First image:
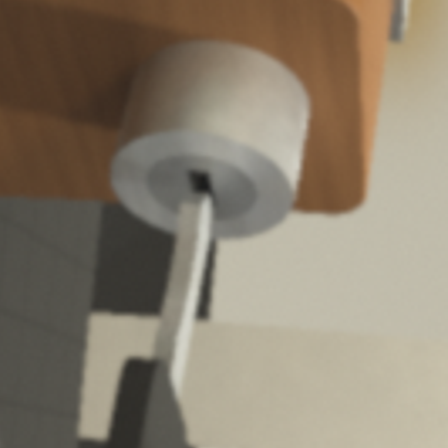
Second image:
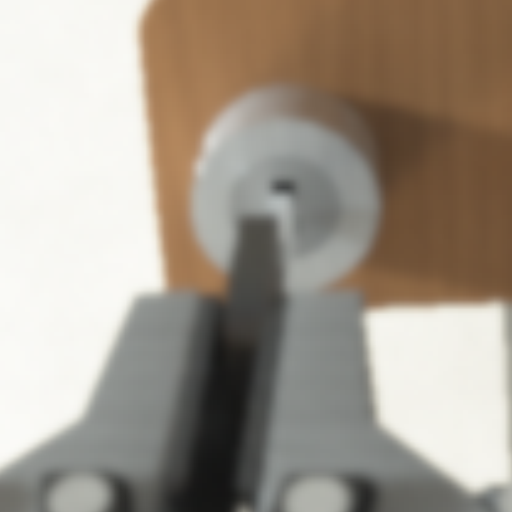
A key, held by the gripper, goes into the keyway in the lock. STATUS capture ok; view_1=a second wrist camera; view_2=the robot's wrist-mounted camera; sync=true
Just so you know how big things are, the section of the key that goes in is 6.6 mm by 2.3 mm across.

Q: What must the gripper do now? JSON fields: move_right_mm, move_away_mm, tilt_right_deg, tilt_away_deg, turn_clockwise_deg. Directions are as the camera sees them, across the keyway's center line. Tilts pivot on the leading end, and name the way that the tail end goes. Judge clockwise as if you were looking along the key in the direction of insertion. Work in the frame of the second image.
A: {"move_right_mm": 0.0, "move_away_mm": -0.1, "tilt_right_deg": 0, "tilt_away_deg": 0, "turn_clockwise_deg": 0}
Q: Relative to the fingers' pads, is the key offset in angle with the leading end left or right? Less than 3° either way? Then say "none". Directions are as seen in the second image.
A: left
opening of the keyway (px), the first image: [201, 188]
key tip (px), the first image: [199, 198]
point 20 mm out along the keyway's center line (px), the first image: [170, 345]
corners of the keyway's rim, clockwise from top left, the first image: [186, 169], [209, 170], [216, 206], [193, 205]
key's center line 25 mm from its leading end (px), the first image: [160, 399]
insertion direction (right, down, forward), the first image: [0.10, -0.93, 0.37]
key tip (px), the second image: [283, 213]
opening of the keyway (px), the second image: [284, 208]
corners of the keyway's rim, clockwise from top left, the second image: [270, 180], [294, 179], [298, 235], [275, 237]
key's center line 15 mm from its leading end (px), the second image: [275, 268]
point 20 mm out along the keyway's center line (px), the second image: [273, 282]
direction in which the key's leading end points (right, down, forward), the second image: [-0.10, -0.47, 0.88]
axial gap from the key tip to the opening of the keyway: 1.4 mm
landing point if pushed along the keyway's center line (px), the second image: [284, 209]
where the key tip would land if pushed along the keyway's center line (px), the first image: [201, 187]
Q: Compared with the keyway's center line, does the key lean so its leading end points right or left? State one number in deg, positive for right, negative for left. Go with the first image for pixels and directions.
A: 0
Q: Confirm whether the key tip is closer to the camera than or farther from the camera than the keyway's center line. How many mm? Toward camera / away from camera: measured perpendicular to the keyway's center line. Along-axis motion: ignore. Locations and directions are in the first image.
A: closer, 0.1 mm
